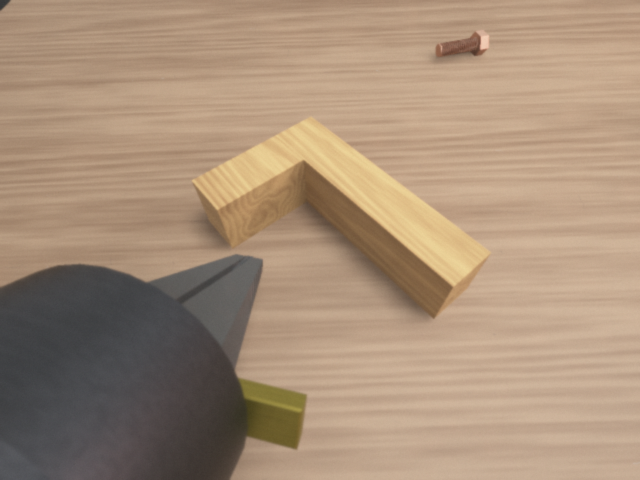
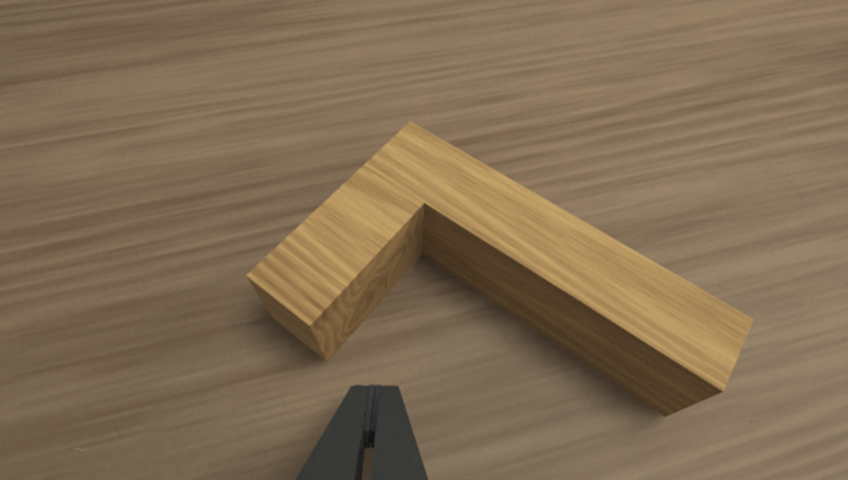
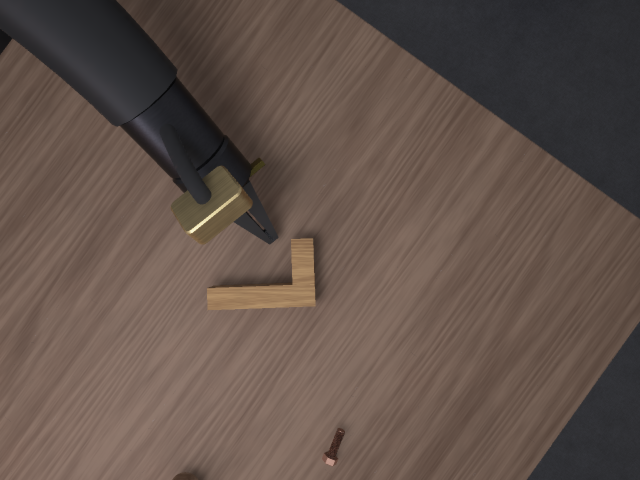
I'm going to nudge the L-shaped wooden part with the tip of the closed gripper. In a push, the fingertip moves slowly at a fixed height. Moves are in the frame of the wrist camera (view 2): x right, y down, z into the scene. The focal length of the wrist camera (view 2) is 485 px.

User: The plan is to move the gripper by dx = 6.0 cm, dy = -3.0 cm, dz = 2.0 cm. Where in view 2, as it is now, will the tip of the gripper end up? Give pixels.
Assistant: (564, 282)

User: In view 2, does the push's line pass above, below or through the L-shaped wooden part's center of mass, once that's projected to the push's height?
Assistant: Below it

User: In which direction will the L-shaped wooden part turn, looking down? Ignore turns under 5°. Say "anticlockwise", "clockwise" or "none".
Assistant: anticlockwise

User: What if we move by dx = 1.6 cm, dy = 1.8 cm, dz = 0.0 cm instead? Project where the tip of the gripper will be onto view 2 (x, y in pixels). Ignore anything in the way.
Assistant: (432, 453)

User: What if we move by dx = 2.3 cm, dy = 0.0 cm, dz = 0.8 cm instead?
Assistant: (453, 383)

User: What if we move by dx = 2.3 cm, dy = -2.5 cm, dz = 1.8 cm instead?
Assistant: (453, 299)
